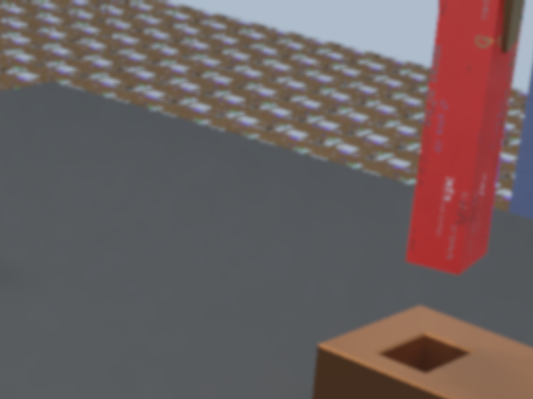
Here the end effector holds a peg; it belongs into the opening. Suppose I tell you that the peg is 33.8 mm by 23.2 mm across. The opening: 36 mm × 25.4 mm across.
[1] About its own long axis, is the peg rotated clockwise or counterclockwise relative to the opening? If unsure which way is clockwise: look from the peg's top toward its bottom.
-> Counterclockwise

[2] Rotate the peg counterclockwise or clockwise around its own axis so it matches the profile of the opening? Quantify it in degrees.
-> 14° clockwise

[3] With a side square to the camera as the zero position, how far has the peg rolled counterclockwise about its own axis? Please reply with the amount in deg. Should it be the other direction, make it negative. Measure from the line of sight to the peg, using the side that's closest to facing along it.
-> -18

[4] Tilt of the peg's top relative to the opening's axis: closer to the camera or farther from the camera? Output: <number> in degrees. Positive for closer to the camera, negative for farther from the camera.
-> 0

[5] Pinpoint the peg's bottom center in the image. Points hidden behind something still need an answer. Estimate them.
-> [446, 257]

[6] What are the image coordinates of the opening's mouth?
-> [425, 351]

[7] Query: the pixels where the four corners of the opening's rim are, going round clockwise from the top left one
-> [376, 352], [425, 332], [472, 350], [425, 372]

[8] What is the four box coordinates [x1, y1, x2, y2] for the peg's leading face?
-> [405, 240, 486, 275]

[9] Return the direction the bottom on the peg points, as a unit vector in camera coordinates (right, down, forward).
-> [-0.13, 0.88, 0.45]

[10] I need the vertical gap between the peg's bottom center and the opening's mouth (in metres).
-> 0.0431

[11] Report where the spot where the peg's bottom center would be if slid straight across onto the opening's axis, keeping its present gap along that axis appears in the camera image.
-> [438, 256]

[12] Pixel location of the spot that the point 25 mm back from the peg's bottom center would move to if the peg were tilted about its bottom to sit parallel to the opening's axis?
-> [455, 199]

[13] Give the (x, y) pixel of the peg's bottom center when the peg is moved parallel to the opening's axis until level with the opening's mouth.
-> [433, 352]
